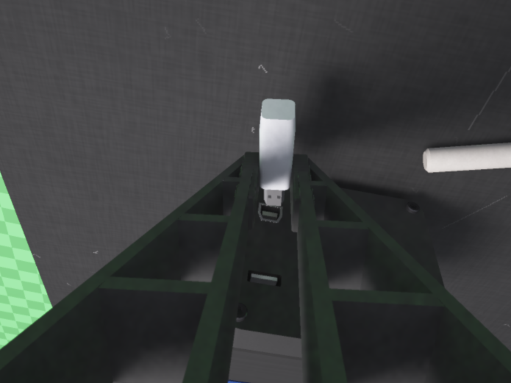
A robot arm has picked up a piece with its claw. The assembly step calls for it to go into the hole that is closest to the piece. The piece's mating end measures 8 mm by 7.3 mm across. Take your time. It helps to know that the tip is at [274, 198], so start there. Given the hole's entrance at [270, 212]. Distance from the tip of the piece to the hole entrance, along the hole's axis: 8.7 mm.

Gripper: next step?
Tilt the piece's back end 7.9° right and 7.1° away from the camera, pivoting on its tip. Then guide it straight in.
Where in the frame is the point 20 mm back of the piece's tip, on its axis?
[275, 165]
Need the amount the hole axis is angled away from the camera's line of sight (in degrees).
43.1
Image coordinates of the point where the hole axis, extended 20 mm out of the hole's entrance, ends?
[279, 178]
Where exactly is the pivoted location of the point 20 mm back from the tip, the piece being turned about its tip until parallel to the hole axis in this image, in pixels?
[284, 162]
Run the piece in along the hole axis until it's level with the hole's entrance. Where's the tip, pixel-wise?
[270, 212]
